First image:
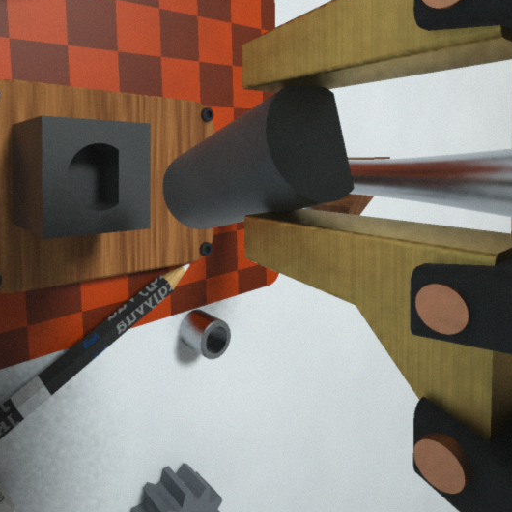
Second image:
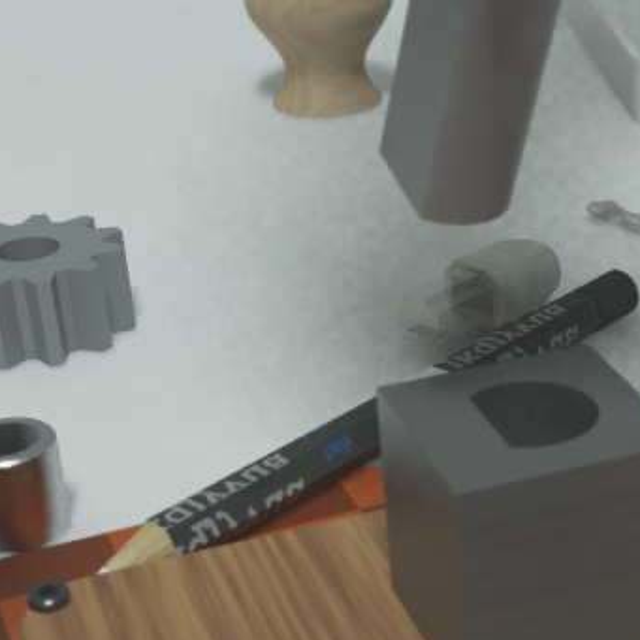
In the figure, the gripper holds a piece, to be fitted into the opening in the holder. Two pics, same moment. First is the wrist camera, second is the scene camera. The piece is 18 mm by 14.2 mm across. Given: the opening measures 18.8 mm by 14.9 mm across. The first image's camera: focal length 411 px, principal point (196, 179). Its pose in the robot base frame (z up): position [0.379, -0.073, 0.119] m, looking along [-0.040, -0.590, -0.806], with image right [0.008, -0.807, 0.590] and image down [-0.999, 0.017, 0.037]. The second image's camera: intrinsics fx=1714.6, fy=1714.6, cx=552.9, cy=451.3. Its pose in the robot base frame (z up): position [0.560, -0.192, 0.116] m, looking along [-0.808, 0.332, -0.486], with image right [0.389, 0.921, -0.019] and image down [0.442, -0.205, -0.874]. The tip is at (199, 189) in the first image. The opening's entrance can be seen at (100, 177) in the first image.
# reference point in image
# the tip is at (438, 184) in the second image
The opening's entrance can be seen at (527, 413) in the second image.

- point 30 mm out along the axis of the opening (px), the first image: (156, 181)
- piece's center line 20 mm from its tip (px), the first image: (246, 170)
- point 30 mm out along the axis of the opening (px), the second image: (521, 196)
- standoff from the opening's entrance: 32.6 mm
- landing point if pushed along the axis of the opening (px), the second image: (451, 422)
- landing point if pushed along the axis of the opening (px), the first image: (132, 183)

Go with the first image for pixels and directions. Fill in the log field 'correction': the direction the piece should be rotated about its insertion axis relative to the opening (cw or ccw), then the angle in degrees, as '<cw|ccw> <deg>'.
cw 2

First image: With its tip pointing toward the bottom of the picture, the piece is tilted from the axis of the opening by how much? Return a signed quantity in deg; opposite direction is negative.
13

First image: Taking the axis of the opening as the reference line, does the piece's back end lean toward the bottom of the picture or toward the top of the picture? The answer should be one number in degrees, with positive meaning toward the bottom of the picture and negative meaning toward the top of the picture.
-13

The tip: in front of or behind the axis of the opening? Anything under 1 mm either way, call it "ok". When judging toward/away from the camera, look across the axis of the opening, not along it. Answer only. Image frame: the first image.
behind

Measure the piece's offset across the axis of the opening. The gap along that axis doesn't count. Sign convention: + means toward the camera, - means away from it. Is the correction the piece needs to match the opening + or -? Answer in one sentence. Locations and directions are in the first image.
The correction is +.

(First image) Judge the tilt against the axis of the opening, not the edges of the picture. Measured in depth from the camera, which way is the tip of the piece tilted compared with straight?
Away from the camera

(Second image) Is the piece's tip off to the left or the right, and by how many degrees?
The left, 14°

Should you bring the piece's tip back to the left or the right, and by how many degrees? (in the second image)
The right, 14°

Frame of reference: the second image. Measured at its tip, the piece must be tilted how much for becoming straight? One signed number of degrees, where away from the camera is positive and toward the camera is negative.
-10°

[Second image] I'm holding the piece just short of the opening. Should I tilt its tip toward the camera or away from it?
Toward the camera.
